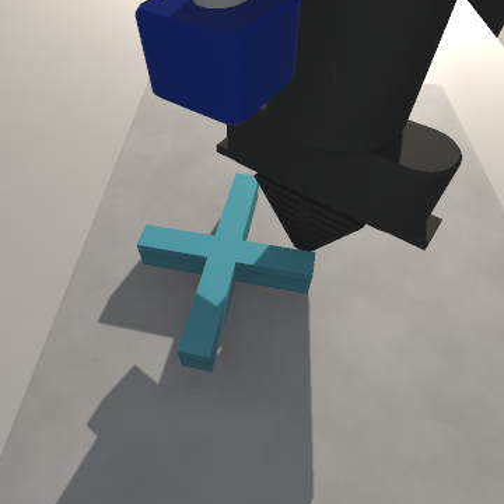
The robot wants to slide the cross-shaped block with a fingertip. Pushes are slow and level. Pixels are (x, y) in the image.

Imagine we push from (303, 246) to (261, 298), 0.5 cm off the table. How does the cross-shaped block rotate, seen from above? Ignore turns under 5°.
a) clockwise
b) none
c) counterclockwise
a
